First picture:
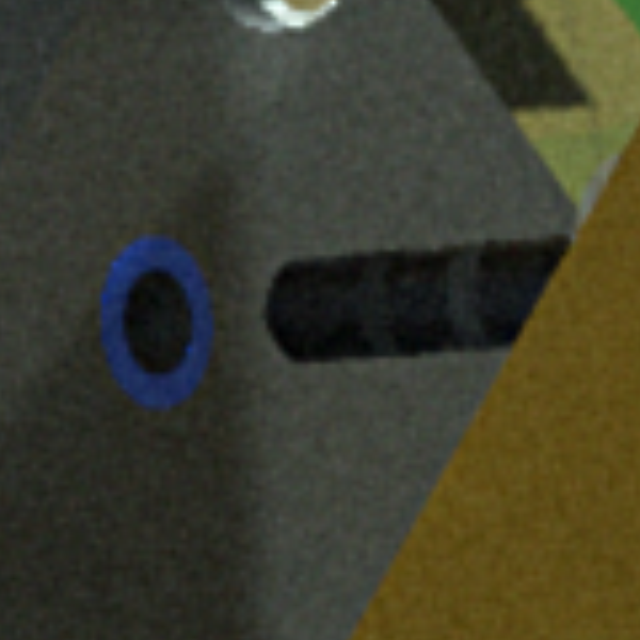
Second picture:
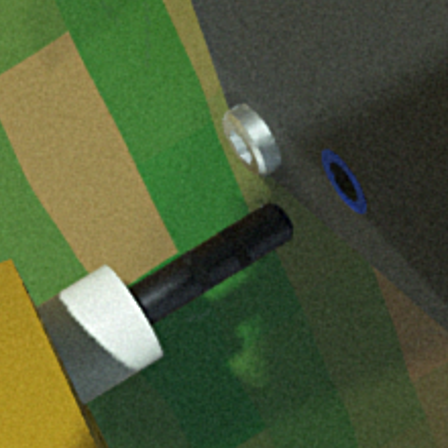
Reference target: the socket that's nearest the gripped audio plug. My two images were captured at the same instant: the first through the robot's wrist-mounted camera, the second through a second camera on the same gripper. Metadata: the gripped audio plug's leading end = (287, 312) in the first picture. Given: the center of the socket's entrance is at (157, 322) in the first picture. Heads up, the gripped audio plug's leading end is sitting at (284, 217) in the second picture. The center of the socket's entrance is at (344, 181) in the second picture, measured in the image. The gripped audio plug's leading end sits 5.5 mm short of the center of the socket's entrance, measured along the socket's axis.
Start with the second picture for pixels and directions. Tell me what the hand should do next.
It's lined up and straight, so slide it straight in.
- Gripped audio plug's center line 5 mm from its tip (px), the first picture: (410, 302)
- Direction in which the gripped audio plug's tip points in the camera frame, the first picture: [-0.88, 0.11, 0.46]
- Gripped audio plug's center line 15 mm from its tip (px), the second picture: (122, 317)
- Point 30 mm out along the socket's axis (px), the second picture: (18, 380)
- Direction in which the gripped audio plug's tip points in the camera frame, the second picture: [0.85, -0.52, 0.01]
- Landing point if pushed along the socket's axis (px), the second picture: (344, 181)
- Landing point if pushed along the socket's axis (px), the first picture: (157, 322)
